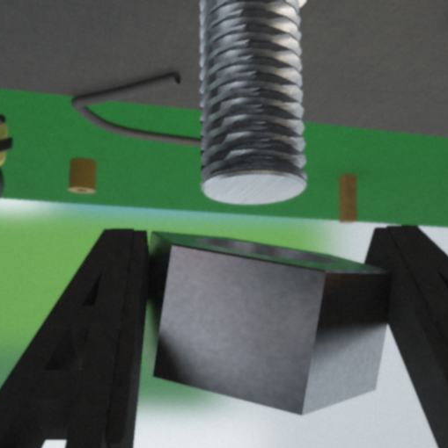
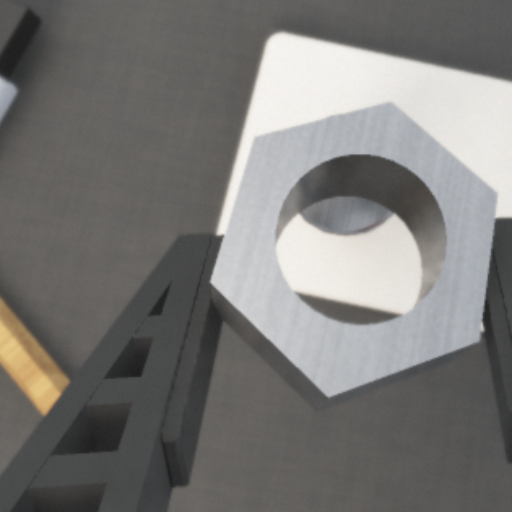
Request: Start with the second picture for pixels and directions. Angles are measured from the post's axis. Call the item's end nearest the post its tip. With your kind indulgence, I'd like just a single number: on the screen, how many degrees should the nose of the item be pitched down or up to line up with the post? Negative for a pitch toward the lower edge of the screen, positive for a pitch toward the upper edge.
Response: +16°
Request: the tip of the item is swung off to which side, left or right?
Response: left
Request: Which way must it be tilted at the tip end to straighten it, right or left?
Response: right
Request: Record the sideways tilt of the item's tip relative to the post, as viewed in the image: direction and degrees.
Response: Left, 7°
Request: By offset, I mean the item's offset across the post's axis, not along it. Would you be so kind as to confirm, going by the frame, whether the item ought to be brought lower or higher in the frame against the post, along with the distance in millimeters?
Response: Higher, 14.2 mm
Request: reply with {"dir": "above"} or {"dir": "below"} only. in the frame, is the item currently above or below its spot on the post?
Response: {"dir": "below"}
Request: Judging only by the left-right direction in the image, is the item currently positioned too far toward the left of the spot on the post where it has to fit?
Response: No
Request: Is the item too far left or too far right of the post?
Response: right
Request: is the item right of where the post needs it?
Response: yes
